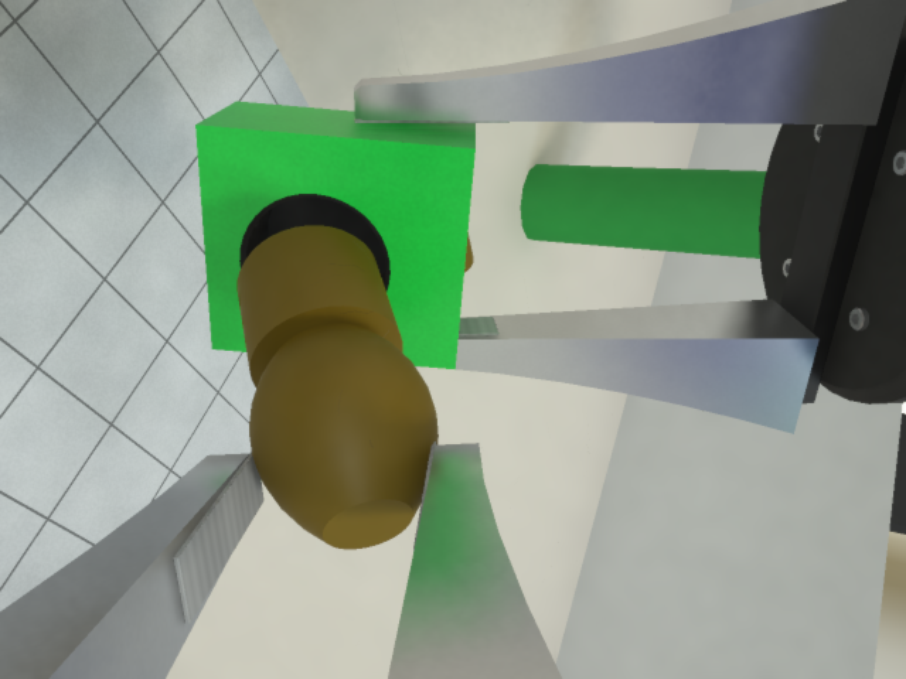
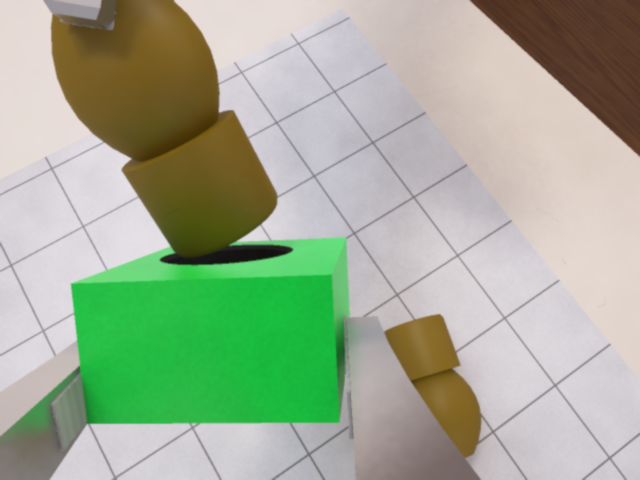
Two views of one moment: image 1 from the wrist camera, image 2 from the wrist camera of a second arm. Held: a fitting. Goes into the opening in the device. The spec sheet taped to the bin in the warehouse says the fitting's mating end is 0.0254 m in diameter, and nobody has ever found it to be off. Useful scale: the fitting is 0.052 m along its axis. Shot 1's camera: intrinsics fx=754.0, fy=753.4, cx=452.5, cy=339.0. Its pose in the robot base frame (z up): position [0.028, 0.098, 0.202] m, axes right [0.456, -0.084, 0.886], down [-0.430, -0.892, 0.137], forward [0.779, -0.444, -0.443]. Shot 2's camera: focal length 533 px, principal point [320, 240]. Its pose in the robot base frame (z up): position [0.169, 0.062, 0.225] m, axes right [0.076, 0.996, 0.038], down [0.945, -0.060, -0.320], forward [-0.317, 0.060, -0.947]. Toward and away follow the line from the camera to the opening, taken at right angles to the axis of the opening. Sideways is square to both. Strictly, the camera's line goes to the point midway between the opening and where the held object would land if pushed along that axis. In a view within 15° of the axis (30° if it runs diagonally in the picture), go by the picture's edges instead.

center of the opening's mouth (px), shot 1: [315, 267]
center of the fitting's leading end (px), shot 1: [308, 277]
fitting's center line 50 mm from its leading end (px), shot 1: [366, 514]
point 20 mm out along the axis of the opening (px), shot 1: [292, 310]
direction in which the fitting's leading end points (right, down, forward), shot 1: [-0.28, -0.72, 0.63]
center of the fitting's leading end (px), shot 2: [227, 224]
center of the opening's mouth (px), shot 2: [227, 253]
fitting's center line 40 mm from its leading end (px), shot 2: [124, 47]
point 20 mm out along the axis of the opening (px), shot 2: [220, 161]
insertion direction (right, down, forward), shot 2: [0.05, 0.99, 0.12]
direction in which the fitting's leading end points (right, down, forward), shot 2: [0.41, 0.82, 0.41]
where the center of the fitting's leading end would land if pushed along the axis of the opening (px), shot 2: [229, 253]
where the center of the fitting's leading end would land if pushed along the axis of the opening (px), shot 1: [314, 265]
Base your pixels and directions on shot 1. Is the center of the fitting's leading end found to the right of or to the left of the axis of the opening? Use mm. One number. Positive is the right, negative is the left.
0
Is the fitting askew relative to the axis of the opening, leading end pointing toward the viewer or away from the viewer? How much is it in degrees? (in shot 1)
toward, 10.0 degrees
